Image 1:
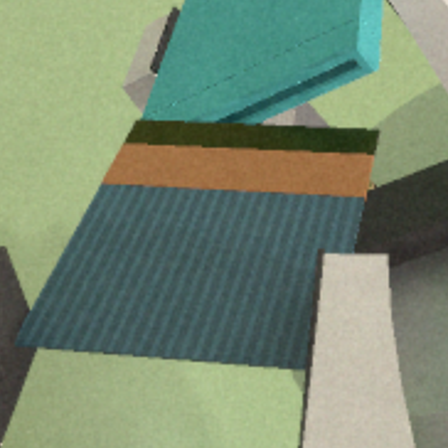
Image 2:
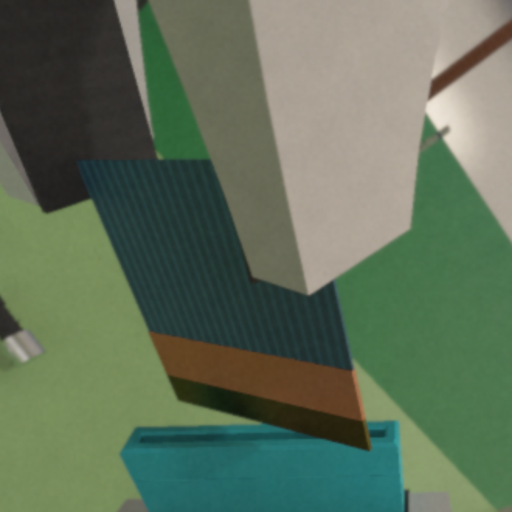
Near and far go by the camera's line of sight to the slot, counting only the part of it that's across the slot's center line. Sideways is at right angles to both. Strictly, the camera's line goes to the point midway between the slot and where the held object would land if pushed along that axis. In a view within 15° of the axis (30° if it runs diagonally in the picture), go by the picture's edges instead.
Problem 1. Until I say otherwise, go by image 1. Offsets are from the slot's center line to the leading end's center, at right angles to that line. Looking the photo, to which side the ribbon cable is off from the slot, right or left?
Right

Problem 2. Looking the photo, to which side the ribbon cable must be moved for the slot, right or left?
Left

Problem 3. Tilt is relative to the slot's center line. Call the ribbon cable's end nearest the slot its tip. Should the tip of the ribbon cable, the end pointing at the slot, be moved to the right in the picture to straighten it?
No

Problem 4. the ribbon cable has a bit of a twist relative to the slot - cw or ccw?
cw

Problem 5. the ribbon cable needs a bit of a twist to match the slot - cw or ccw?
ccw

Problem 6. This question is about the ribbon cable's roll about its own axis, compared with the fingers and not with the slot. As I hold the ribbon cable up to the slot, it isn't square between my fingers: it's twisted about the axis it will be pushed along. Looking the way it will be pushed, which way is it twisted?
Counterclockwise
